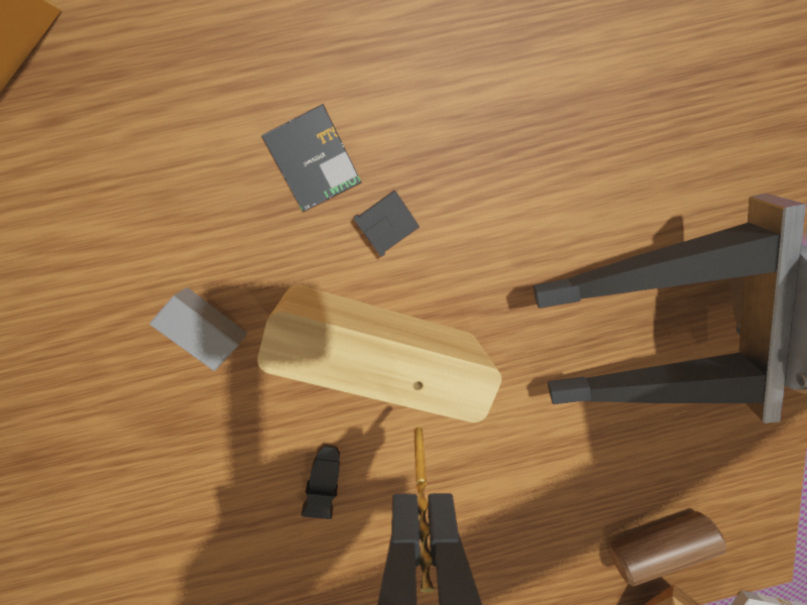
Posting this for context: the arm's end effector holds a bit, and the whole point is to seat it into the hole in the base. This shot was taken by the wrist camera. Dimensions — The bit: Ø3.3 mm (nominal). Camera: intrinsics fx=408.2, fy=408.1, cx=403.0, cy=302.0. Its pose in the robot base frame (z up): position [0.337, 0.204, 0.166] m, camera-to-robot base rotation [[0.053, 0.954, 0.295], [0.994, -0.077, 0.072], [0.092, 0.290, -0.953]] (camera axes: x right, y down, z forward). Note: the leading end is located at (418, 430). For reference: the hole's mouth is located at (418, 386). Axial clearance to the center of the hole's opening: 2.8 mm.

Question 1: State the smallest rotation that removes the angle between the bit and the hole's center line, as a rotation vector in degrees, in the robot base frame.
[-5, -2, 0]
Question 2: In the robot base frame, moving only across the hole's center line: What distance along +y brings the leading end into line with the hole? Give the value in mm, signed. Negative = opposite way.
1
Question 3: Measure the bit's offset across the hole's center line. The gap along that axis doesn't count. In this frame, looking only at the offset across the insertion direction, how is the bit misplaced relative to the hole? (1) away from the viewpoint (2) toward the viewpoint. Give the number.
1
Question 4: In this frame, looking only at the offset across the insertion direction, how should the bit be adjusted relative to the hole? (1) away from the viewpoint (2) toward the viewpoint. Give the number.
2
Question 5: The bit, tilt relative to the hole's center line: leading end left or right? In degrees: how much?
Right, 6°
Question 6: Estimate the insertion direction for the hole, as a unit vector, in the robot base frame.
[0.00, 0.00, -1.00]
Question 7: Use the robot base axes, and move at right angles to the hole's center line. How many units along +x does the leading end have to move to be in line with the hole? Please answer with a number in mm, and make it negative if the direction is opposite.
-16
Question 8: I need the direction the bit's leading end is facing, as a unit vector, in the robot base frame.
[-0.04, 0.09, -1.00]
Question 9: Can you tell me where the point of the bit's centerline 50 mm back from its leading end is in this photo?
(425, 556)
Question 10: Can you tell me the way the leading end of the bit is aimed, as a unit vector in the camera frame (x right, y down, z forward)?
[0.00, -0.33, 0.94]
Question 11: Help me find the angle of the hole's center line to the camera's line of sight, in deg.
29°
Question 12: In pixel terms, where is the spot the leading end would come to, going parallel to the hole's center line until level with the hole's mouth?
(417, 425)
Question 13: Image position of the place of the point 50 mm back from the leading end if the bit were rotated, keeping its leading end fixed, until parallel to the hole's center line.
(443, 549)
